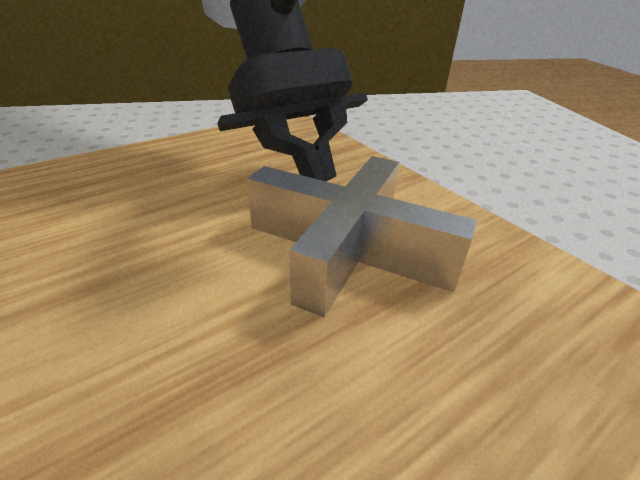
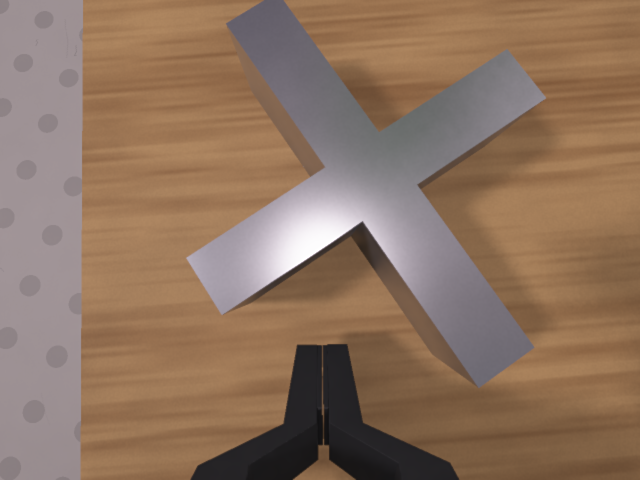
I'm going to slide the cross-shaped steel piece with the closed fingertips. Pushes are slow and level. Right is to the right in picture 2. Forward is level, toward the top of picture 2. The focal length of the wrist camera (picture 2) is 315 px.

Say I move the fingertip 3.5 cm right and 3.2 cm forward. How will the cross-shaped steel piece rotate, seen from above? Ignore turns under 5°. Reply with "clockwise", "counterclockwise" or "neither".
counterclockwise
